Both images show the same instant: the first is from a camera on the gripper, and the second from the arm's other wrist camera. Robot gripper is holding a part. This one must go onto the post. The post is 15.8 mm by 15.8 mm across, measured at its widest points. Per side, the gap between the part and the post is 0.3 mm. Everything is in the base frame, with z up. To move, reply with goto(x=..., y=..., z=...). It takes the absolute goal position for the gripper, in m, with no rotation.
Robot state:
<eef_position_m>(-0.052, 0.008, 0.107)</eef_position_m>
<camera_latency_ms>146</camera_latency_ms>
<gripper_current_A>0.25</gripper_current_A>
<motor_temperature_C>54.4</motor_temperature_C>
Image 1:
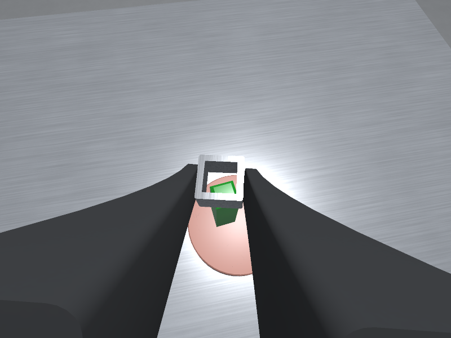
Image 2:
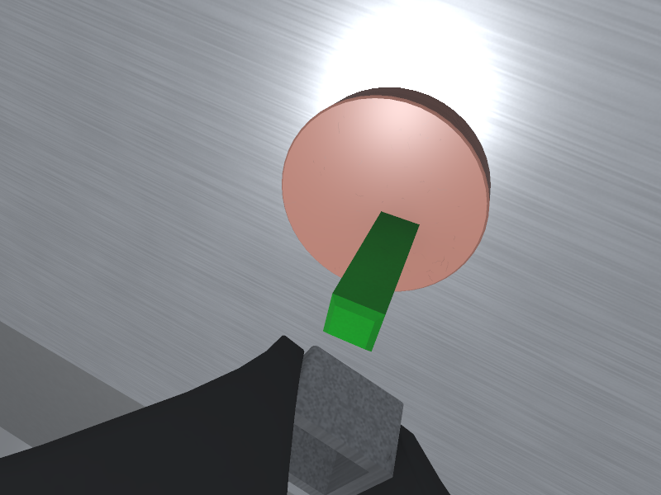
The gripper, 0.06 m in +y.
goto(x=-0.052, y=0.068, z=0.107)

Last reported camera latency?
146 ms
